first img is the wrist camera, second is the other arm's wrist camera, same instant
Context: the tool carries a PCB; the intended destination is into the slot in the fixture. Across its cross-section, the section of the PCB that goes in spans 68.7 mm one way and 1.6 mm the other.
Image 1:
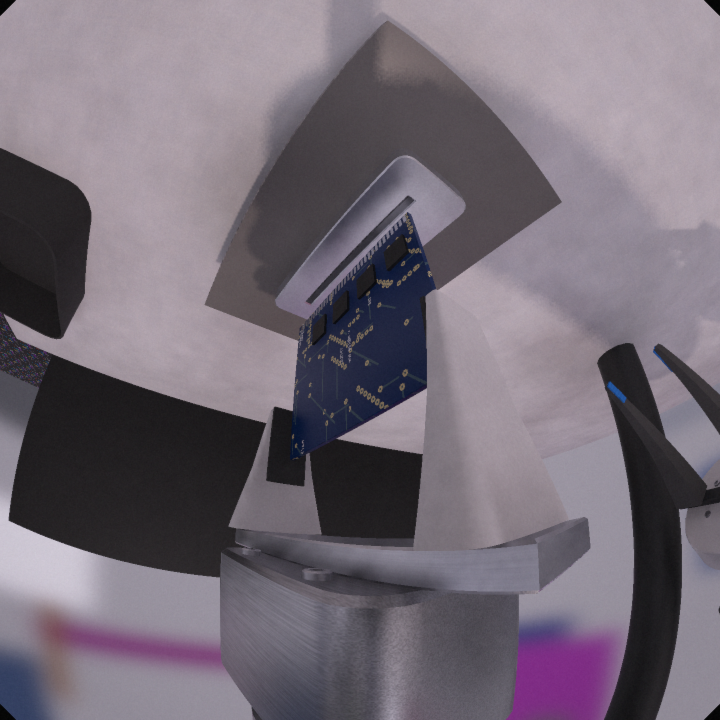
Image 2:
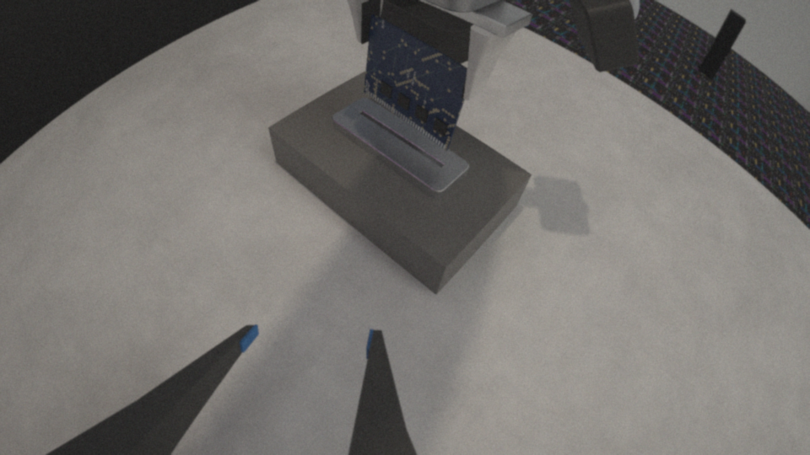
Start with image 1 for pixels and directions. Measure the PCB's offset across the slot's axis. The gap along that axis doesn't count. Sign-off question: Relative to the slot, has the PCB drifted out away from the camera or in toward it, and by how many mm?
In toward the camera, 1 mm
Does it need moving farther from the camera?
Yes.
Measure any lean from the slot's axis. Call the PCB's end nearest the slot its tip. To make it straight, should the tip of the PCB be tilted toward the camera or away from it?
The tip should be tilted 4° toward the camera.
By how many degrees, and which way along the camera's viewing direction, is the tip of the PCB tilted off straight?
4° away from the camera
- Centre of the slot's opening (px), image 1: (351, 257)
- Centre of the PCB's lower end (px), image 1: (346, 278)
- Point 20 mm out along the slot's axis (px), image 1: (350, 293)
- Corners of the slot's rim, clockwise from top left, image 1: (408, 196), (414, 201), (311, 304), (305, 302)
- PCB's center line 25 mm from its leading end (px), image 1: (347, 329)
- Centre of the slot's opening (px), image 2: (399, 136)
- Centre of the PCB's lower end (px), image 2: (403, 119)
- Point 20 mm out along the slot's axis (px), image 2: (401, 112)
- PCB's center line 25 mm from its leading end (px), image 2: (409, 88)
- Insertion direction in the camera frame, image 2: [-0.08, 0.55, 0.83]
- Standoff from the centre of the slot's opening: 14 mm
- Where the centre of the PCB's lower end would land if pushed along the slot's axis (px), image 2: (402, 135)
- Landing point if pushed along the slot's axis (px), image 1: (347, 255)
